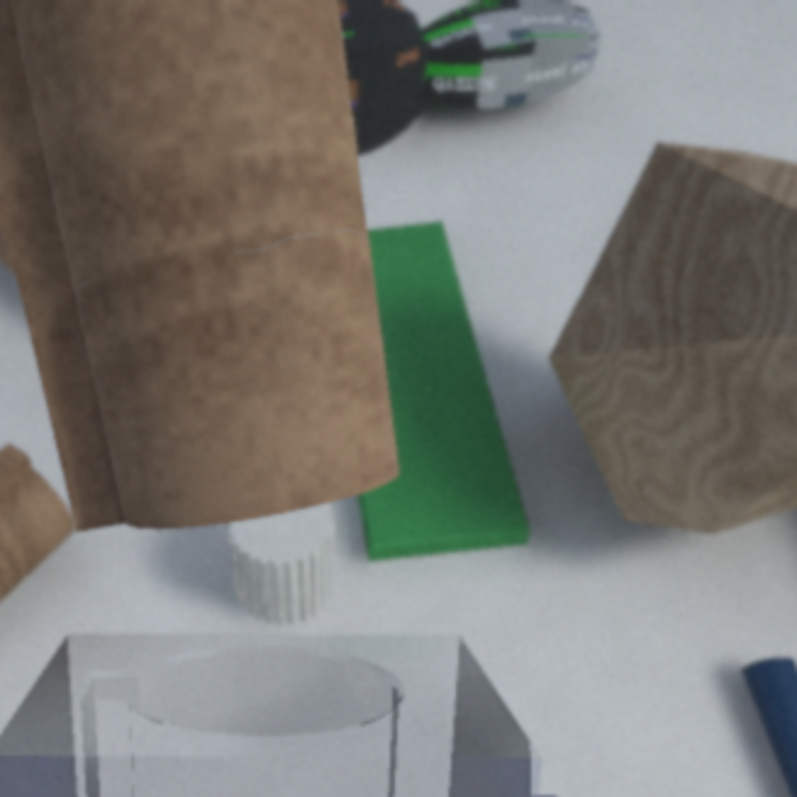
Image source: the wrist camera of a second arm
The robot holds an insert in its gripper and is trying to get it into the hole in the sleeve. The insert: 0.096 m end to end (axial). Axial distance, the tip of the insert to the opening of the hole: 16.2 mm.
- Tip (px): [260, 494]
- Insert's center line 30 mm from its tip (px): [183, 55]
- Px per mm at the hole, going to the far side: 3.7
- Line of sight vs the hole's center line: 72°
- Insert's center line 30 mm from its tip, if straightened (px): [261, 47]
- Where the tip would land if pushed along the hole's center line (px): [259, 693]
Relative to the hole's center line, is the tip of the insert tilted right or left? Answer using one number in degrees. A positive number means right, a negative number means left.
10
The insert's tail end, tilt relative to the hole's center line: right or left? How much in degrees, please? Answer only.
Left, 10°
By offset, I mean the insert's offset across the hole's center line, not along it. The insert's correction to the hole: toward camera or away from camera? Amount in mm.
Away from camera, 2.1 mm.
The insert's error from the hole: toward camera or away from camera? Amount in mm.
Toward camera, 2.1 mm.
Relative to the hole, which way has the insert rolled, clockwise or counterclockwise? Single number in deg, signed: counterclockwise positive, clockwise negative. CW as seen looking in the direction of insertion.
-2
